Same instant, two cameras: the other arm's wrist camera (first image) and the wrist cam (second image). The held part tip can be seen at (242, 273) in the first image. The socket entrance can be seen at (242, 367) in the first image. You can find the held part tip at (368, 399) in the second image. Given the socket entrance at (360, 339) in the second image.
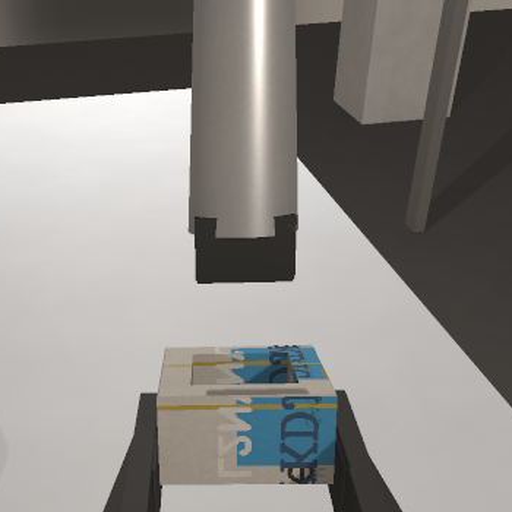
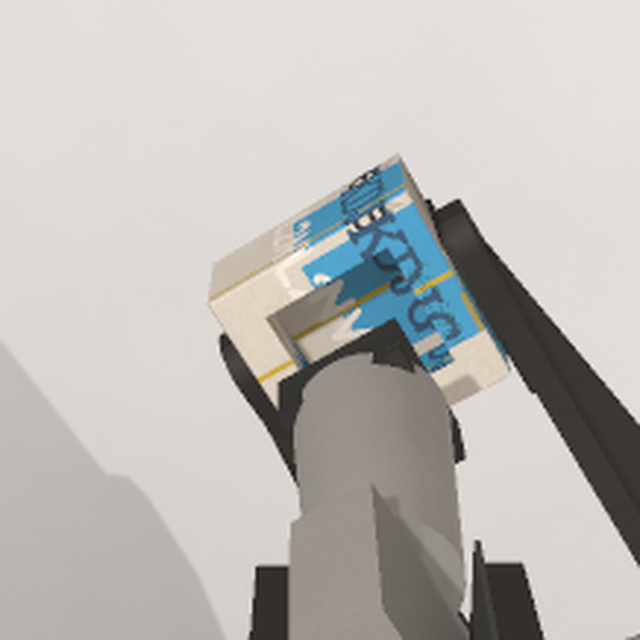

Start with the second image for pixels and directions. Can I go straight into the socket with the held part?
Yes. It's lined up and straight, so push it straight in.
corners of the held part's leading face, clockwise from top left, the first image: (198, 267), (282, 264), (292, 281), (197, 283)
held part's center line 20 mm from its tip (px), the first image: (243, 151)
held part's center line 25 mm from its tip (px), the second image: (377, 497)
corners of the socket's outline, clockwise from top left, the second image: (264, 317), (387, 247), (455, 361), (334, 425)
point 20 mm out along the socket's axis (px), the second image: (365, 404)
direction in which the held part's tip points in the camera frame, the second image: [0.06, -0.52, 0.85]
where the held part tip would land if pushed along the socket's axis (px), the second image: (363, 344)
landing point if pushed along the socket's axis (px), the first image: (242, 369)
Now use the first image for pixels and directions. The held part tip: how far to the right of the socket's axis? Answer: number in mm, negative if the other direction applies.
0.1
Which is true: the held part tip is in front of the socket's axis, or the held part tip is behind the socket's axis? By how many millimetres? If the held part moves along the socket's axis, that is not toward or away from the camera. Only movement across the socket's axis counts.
0.8 mm in front
